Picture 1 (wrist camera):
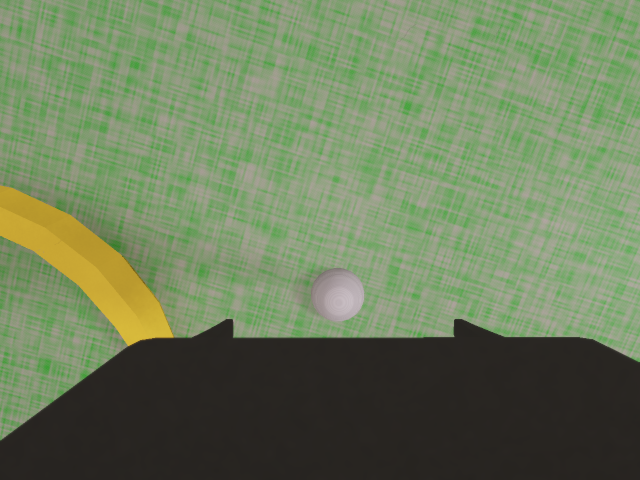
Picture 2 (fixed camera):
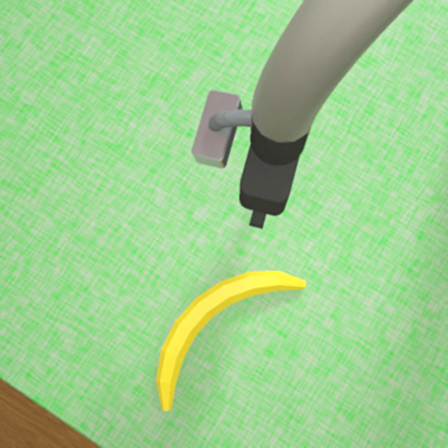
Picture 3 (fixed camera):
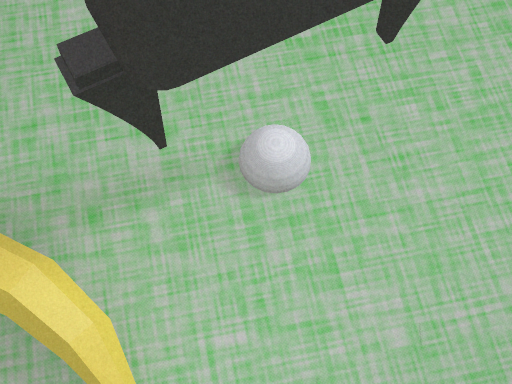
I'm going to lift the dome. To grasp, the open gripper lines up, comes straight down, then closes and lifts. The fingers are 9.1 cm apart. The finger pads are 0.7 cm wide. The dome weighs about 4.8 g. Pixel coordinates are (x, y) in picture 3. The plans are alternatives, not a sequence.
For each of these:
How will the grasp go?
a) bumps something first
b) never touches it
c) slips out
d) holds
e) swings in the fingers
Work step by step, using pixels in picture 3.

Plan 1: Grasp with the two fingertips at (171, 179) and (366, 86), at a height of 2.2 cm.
Way in: clear.
Between the pads: nothing. They close 0.6 cm short of it.
Answer: b

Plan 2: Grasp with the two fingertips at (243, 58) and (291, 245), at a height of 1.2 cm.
Way in: clear.
The fingers overlap it by 0.3 cm from their tips.
They meet a corner or a slope.
That's too steep for friction to hold.
Answer: c
